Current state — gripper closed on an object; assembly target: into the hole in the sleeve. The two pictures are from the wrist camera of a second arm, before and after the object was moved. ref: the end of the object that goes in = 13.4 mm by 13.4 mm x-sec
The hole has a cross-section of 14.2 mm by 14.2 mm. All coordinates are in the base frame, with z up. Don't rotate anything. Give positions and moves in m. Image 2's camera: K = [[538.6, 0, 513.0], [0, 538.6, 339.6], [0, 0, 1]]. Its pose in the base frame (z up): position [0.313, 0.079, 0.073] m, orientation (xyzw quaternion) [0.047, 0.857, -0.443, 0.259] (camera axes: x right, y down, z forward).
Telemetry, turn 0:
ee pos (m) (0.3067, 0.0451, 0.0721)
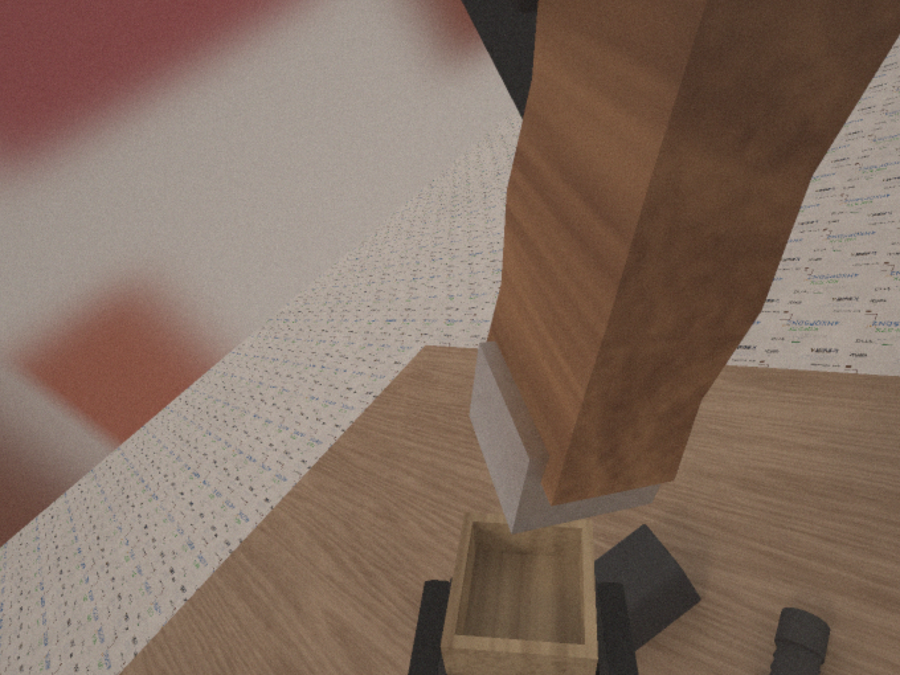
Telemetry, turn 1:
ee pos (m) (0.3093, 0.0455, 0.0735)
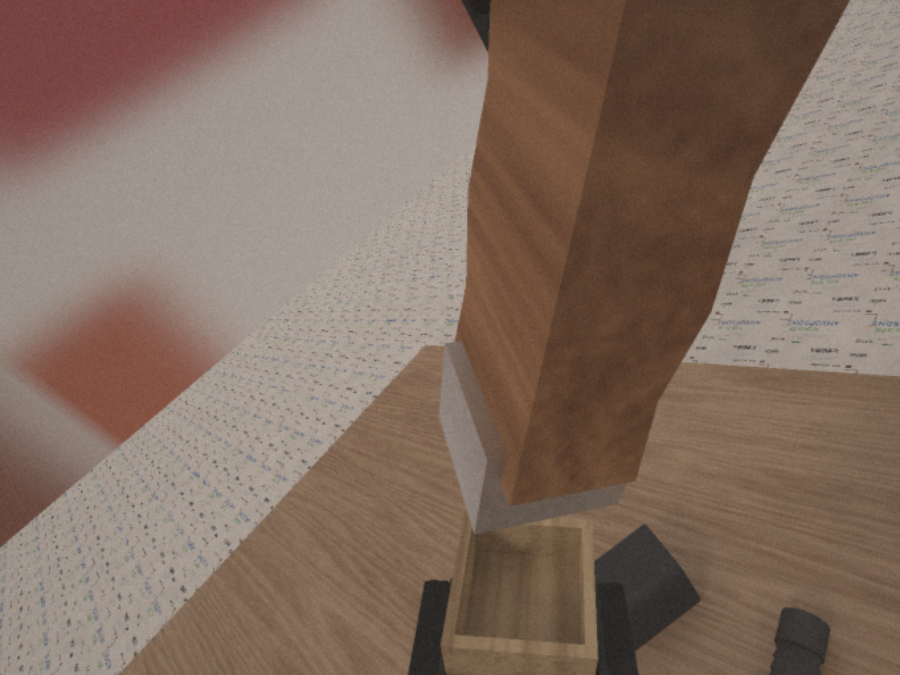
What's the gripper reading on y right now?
0.0455 m
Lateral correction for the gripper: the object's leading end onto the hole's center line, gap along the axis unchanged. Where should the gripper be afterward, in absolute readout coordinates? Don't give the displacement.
(0.3093, 0.0456, 0.0735)
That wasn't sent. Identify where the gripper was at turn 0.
(0.3067, 0.0451, 0.0721)
